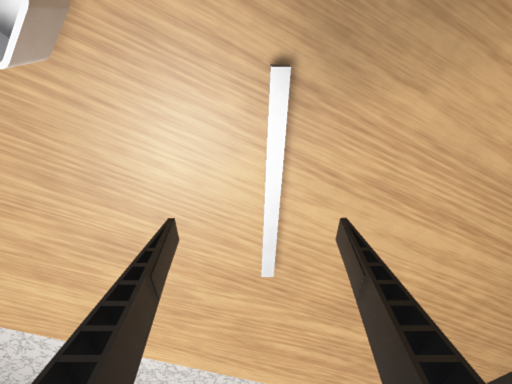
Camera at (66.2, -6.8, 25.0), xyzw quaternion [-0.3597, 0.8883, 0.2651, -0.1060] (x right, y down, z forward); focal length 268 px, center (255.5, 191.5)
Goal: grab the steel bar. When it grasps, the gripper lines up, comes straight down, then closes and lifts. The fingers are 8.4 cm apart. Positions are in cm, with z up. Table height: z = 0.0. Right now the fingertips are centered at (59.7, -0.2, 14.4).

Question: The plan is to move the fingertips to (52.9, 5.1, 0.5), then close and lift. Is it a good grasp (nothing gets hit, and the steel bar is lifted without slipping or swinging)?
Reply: Yes

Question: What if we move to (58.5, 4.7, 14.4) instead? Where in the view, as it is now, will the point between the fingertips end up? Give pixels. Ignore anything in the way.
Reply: (215, 283)

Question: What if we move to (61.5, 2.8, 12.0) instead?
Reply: (202, 215)

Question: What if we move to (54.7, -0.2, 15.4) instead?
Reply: (320, 288)

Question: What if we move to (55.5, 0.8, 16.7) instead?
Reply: (300, 311)

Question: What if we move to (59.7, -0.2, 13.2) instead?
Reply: (256, 214)

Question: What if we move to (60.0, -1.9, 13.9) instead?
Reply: (275, 201)

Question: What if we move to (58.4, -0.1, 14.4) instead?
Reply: (273, 242)
